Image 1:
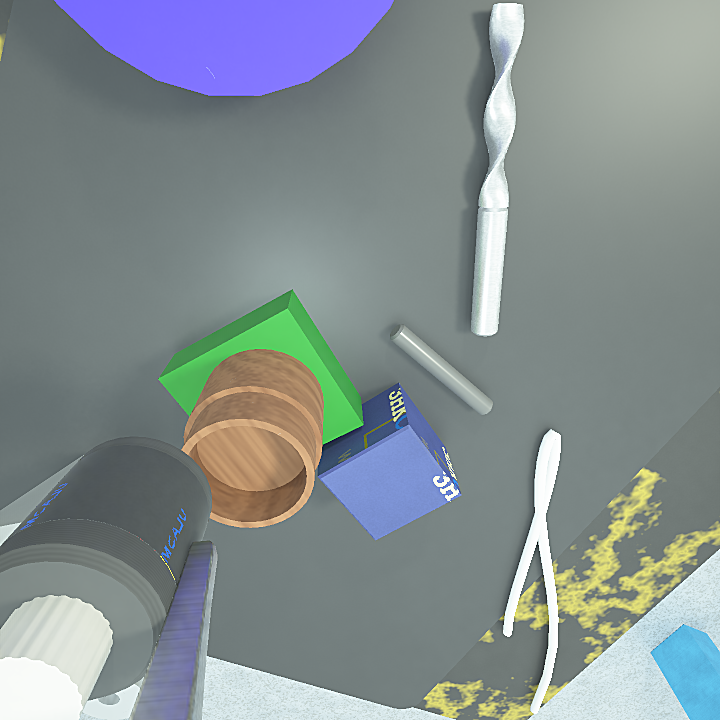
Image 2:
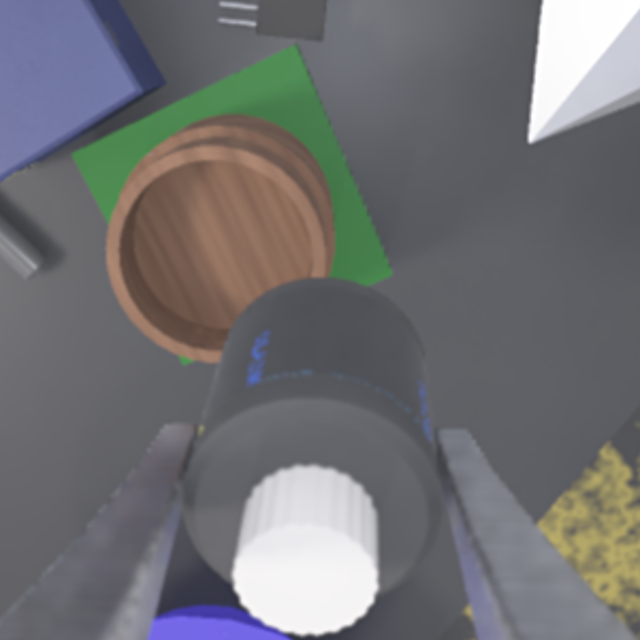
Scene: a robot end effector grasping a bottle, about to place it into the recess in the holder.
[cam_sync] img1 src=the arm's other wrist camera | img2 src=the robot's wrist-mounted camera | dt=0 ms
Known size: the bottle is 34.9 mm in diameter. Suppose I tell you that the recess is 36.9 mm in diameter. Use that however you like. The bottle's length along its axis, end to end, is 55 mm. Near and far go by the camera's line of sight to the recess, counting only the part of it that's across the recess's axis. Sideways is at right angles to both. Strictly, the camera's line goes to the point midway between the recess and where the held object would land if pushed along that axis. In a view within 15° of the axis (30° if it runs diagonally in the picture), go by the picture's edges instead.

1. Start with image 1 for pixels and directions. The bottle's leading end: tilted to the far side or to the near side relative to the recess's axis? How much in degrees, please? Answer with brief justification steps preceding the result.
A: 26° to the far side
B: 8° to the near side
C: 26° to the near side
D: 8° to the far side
Leading end at (143, 494)
50 mm back along its center line: (40, 669)
If it were straight, that would be at (40, 700)
The difference has a component of 26.5 px to the near side
At about 3.7 px/mm, that's 26.5 / 3.7 = 7.2 mm
Its rear end leans asin(7.2 / 50) = 8° that way, so its leading end points to the far side
=> D

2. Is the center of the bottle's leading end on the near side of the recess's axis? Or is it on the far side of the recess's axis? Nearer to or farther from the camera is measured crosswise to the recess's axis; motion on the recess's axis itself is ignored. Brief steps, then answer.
Image 1: leading end at (143, 494), recess at (246, 476)
Image 2: leading end at (323, 366), recess at (215, 259)
Let g be the gap along the axis, d the offset away from image 1's camera, and s the offset to the right in image 1
s ≈ -24.5 mm
In image 1 it looks 9.3 mm out along the axis: 0.64 g + 0.76 d + 0.09 s = 9.3
In image 2 it looks 8.8 mm out along the axis: 0.25 g - 0.97 d - 0.03 s = 8.8
Solving: g = 21.3 mm, d = -2.8 mm
=> near side

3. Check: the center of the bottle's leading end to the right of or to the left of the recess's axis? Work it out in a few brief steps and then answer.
Leading end at (143, 494), recess at (246, 476)
Gap along the axis ≈ 21.3 mm
Pushed straight in, it lands at (168, 445)
Its miss has a component of 83.8 px left
Scale that way ≈ 3.43 px/mm
Offset = 83.8 / 3.43 = 24.4 mm
=> left
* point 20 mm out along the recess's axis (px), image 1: (234, 524)
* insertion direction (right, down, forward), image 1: [-0.05, -0.44, 0.90]
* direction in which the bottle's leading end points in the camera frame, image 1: [-0.08, -0.31, 0.95]
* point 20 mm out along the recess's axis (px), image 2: (203, 286)
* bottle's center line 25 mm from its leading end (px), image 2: (316, 444)
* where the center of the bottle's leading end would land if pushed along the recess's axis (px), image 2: (323, 329)

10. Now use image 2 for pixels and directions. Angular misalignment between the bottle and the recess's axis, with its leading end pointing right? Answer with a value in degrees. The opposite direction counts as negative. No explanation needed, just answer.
1
